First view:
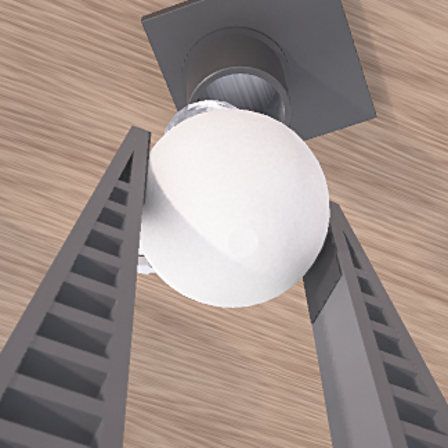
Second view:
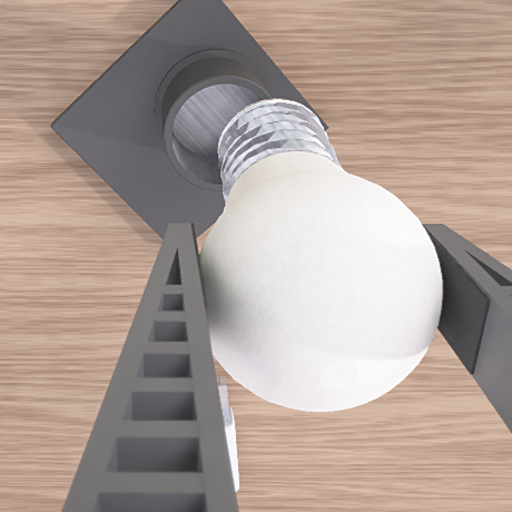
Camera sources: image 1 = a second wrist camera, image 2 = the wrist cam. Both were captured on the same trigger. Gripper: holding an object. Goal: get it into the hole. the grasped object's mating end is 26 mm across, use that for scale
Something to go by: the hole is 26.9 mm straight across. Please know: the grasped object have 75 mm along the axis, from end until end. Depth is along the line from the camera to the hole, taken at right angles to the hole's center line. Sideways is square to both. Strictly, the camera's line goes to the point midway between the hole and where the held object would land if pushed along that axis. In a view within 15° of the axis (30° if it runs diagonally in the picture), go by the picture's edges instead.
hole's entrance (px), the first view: (239, 116)
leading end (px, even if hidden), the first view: (208, 144)
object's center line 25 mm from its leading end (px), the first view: (217, 169)
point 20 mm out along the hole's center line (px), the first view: (242, 146)
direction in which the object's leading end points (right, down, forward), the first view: [-0.07, -0.23, 0.97]
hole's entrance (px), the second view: (223, 135)
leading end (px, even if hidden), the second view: (270, 146)
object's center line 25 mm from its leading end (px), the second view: (287, 203)
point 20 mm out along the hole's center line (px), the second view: (231, 158)
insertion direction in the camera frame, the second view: [0.01, -0.43, 0.90]
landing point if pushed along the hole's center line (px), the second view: (258, 124)
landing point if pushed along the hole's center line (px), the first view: (207, 113)
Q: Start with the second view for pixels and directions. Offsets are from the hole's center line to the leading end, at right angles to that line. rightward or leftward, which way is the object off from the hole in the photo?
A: rightward
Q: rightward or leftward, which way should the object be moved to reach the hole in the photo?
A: leftward
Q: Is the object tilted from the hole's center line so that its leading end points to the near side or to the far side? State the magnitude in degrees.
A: near side, 11°
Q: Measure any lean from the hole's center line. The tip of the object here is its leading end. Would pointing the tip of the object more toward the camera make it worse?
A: Yes
